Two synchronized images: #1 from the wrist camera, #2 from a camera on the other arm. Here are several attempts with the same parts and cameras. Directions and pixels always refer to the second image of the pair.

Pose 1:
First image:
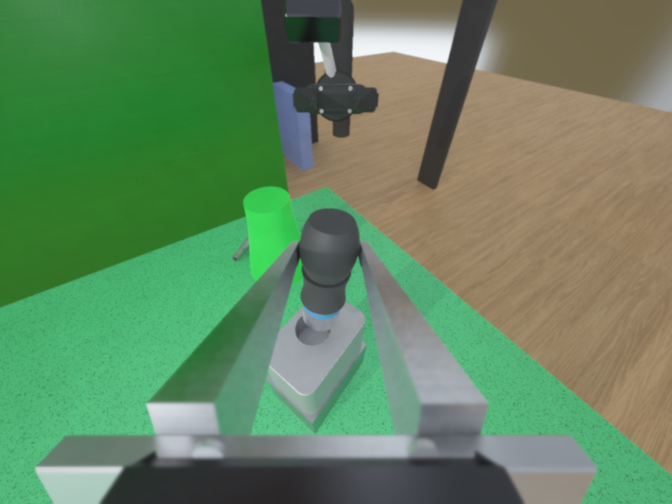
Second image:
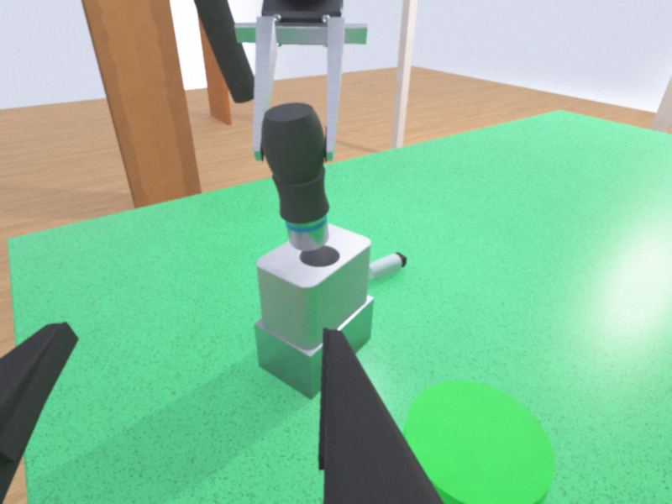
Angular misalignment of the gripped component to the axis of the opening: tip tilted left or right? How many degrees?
Right, 6 degrees

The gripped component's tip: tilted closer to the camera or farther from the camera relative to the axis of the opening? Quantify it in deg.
Farther, 7 degrees

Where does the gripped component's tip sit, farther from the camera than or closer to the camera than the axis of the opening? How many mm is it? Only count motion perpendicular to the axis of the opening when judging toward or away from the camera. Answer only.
Closer, 1.5 mm

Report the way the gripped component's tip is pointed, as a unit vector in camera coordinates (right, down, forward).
[0.10, 0.78, 0.62]

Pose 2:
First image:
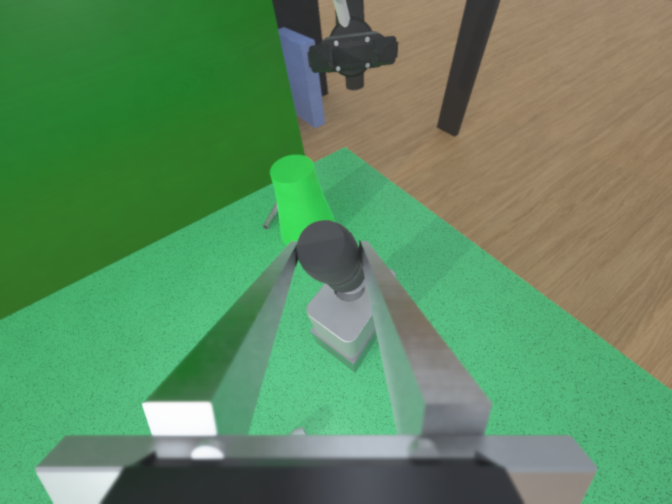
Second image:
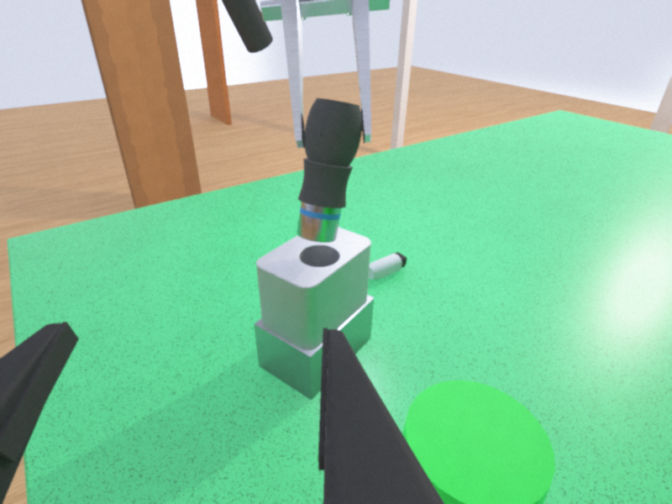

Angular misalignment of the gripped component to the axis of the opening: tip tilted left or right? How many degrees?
Left, 9 degrees

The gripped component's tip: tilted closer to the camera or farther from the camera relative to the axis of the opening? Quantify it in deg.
Closer, 15 degrees

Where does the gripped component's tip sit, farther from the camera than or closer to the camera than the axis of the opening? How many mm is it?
Farther, 0.2 mm

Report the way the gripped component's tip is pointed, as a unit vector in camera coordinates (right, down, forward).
[-0.16, 0.95, 0.28]

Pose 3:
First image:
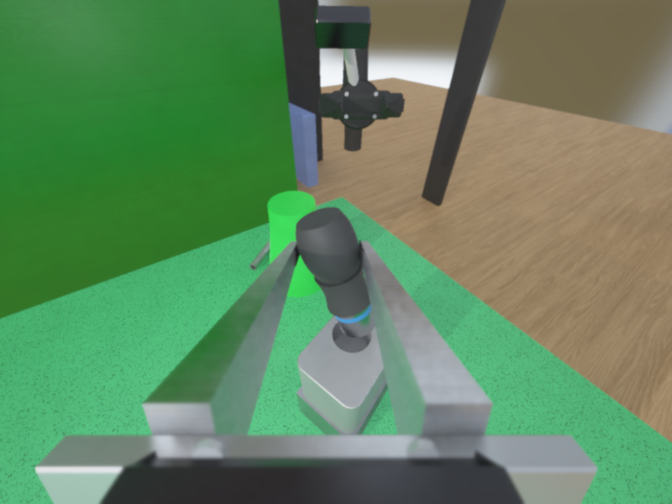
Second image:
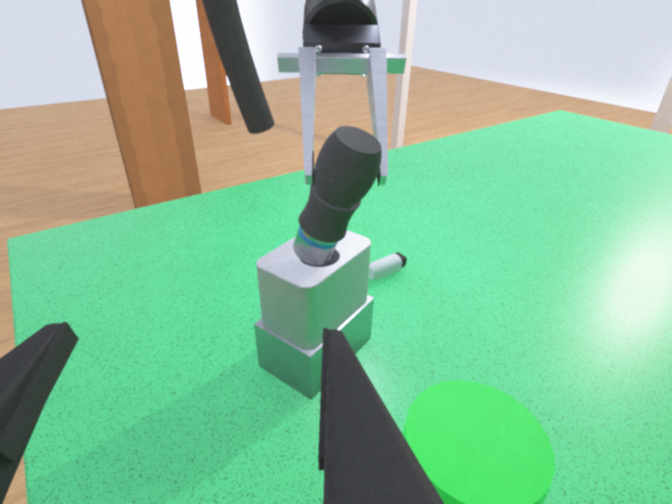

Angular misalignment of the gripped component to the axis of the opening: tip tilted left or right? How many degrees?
Left, 18 degrees

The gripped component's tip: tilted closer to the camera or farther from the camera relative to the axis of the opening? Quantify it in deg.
Farther, 12 degrees

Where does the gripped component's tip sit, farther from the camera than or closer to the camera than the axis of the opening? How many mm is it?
Closer, 4.3 mm

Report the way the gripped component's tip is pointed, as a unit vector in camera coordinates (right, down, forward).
[-0.32, 0.70, 0.64]

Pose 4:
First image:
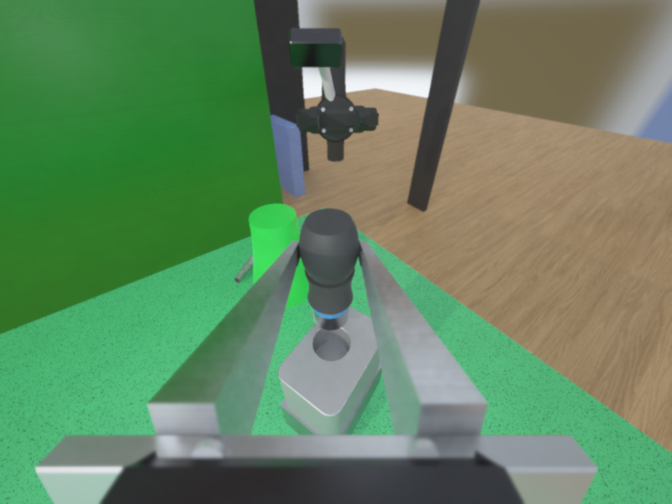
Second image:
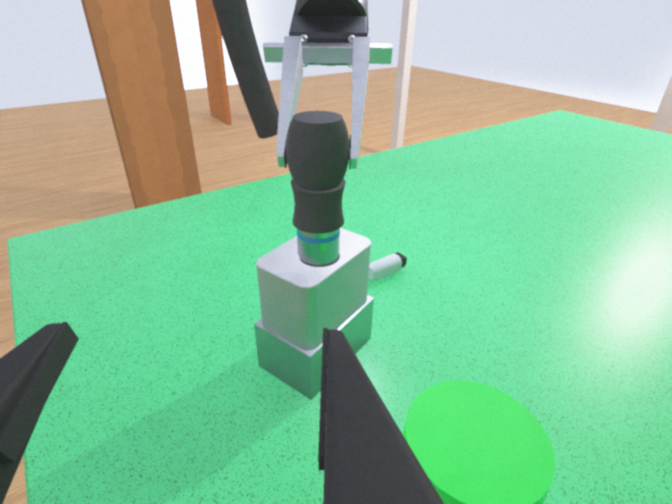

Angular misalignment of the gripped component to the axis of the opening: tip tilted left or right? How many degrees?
0 degrees

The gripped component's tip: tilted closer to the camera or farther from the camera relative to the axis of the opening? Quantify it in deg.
0 degrees

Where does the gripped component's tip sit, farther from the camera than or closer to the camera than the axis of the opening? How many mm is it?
Closer, 15.0 mm

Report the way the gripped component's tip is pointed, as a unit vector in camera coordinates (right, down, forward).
[-0.01, 0.85, 0.52]

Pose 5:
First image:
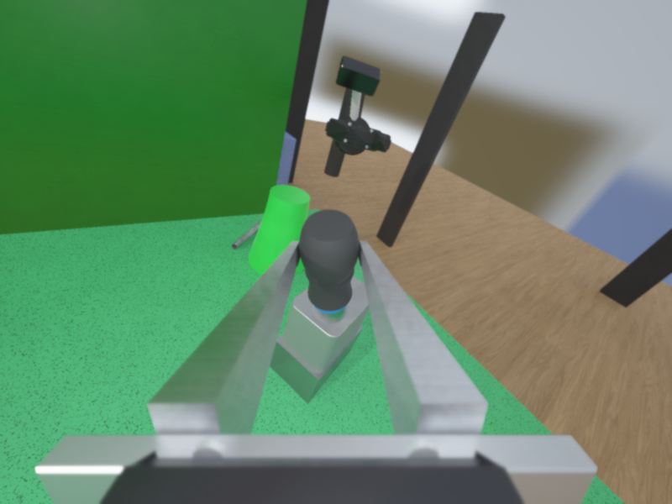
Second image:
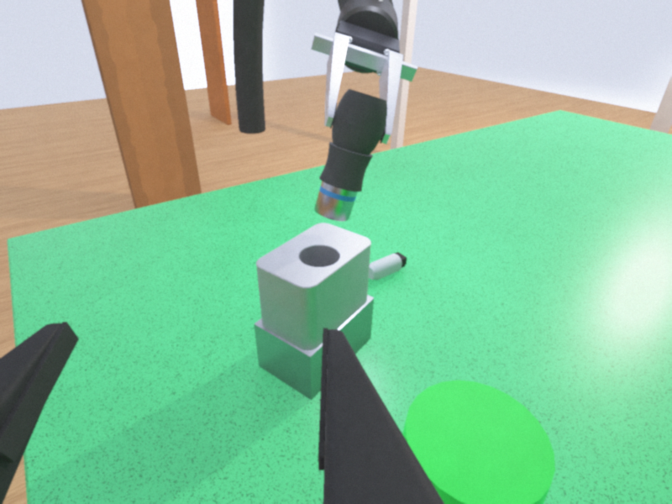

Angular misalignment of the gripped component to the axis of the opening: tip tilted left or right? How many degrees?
Left, 16 degrees

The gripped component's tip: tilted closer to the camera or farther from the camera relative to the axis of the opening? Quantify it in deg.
Closer, 11 degrees

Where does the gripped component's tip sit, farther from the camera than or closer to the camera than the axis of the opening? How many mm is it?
Farther, 32.9 mm

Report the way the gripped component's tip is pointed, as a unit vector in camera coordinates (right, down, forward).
[-0.28, 0.90, 0.34]
